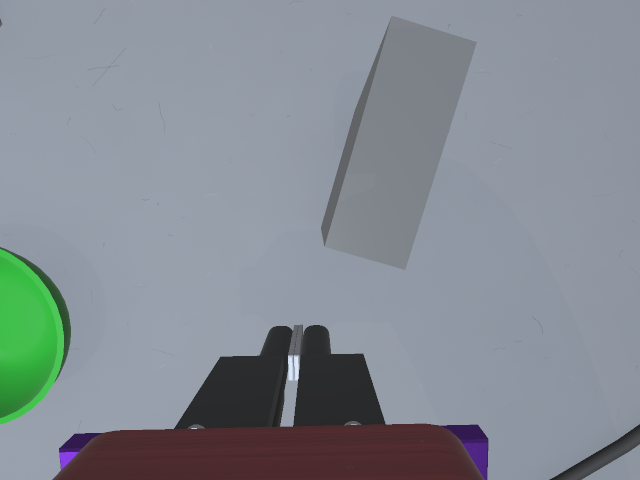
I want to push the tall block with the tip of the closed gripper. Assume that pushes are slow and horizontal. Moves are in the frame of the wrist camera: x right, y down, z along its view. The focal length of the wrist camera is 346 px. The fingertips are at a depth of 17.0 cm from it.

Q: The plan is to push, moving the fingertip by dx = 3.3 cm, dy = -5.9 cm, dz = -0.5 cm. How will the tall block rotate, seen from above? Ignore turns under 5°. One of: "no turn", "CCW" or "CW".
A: CCW
